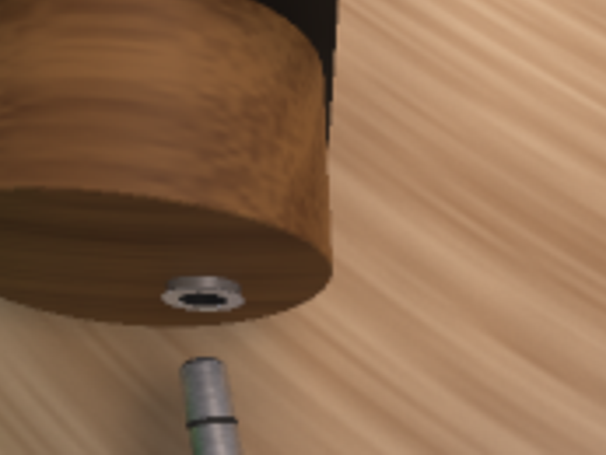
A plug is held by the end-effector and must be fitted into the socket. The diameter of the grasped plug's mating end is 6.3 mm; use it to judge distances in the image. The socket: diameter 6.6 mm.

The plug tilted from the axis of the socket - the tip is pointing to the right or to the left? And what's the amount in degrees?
Left, 9°
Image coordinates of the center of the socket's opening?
x=203, y=299
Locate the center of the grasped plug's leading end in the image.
x=201, y=361
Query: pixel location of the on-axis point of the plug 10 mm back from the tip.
x=212, y=428
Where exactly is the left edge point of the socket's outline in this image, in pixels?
x=178, y=298
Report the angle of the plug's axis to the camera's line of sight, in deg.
73°
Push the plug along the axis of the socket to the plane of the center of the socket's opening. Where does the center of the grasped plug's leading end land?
x=203, y=300
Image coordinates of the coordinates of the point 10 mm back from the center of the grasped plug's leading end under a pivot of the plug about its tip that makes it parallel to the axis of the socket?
x=199, y=430
